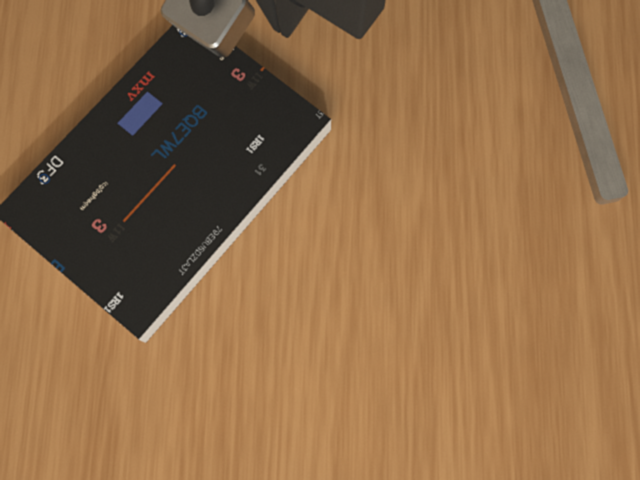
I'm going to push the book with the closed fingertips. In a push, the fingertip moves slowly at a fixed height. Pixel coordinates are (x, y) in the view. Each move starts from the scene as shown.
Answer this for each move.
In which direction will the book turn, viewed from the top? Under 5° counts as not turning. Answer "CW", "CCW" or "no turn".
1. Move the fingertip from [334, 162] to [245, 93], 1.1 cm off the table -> CCW
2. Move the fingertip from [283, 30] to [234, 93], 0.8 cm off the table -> no turn
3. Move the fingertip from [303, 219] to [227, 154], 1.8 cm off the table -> CCW
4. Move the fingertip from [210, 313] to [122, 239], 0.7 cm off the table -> CW
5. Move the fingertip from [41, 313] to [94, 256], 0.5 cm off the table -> no turn
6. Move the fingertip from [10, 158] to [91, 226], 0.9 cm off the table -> CCW
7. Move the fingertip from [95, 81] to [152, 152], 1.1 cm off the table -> no turn
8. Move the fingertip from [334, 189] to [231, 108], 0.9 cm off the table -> CCW
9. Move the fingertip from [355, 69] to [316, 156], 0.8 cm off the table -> CW
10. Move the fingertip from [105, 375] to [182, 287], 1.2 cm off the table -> CCW
